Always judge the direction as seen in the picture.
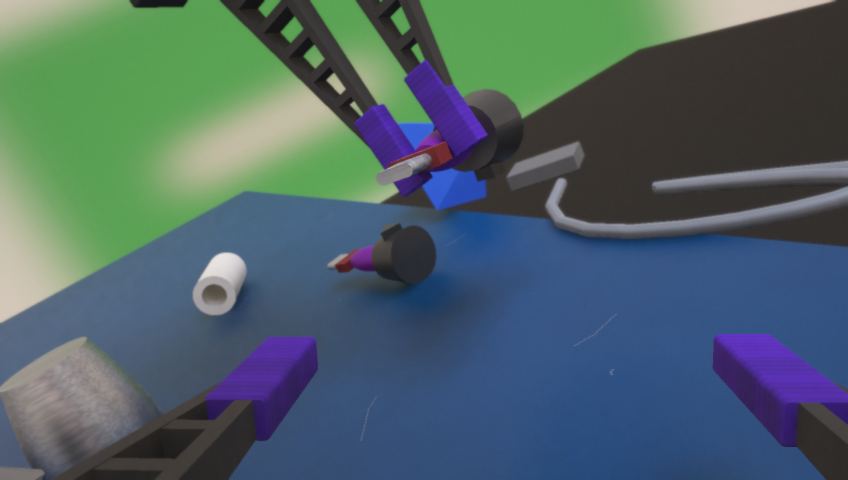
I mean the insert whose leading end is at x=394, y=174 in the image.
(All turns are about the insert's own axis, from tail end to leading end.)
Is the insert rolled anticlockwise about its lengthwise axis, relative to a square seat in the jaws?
no
